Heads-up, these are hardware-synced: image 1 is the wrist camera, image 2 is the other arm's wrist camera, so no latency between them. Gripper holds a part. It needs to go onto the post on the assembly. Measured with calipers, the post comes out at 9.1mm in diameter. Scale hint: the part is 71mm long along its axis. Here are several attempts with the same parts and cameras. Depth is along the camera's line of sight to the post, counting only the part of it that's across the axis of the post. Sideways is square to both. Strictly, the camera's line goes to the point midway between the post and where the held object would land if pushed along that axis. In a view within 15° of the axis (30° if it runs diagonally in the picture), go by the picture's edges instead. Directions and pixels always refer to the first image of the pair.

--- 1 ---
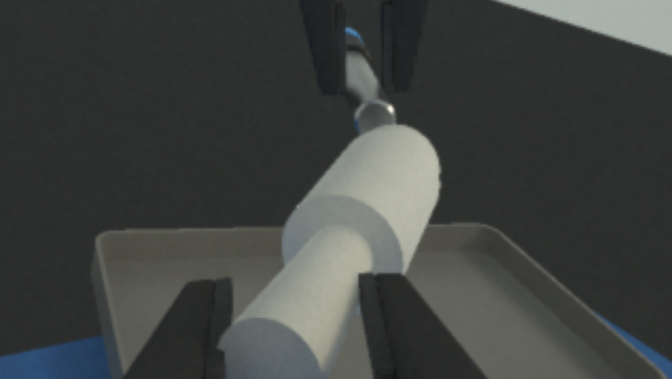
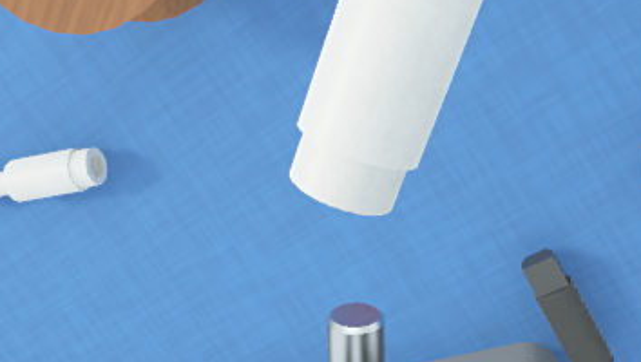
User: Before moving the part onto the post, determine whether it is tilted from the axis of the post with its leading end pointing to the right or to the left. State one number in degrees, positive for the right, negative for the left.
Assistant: +19
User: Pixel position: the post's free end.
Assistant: [375, 120]
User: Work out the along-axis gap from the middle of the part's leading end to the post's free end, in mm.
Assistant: 19

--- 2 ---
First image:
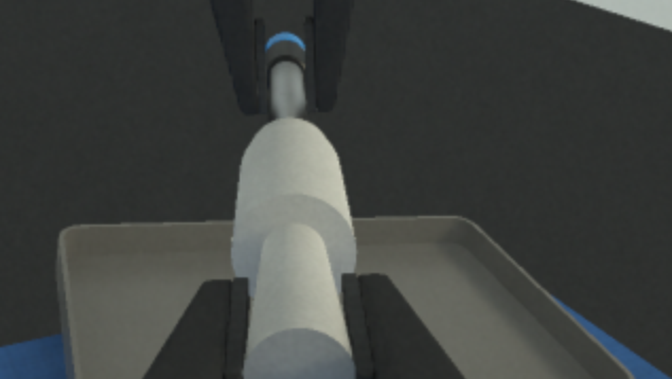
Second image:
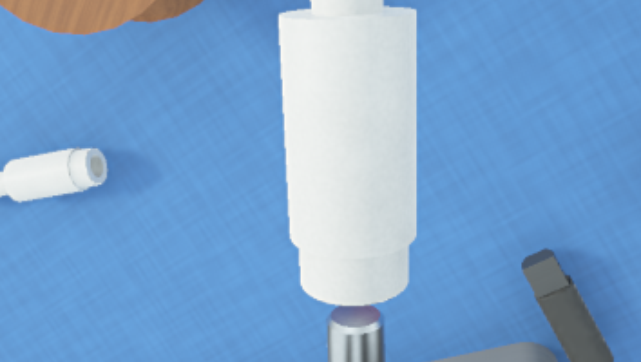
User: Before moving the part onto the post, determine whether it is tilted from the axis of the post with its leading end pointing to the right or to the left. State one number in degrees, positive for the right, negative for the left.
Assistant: 0
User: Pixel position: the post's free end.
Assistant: [289, 147]
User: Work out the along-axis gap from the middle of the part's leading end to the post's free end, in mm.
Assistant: 6

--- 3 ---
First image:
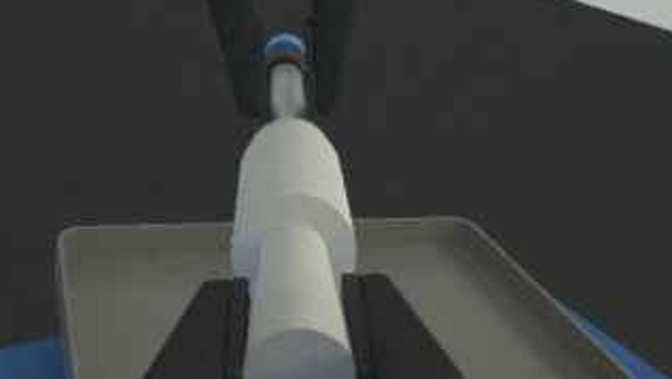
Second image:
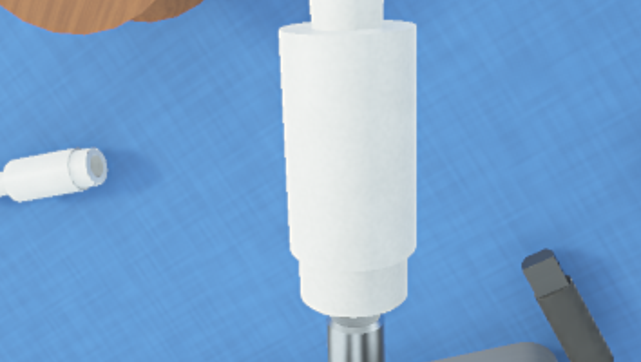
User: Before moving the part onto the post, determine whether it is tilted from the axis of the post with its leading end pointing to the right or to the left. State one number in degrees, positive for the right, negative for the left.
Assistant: 0
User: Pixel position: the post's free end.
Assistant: [288, 150]
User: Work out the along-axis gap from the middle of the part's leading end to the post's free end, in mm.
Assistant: 4

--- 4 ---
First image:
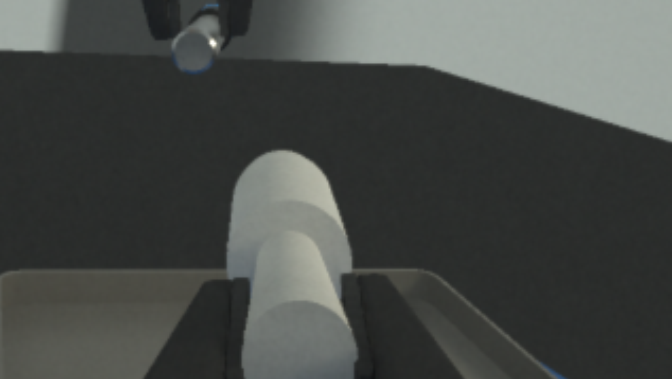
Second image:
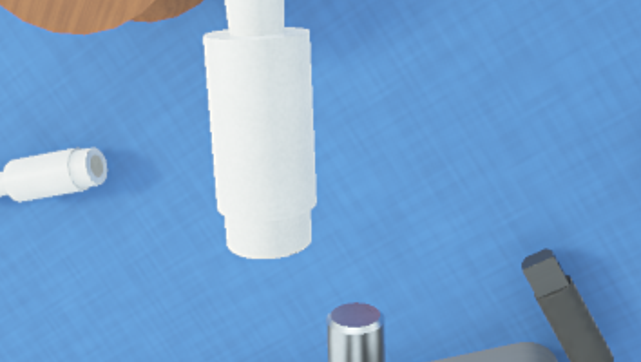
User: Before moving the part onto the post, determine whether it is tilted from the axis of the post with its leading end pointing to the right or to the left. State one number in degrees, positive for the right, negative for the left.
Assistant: 0
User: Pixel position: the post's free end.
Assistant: [193, 51]
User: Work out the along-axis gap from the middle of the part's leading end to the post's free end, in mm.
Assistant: 0
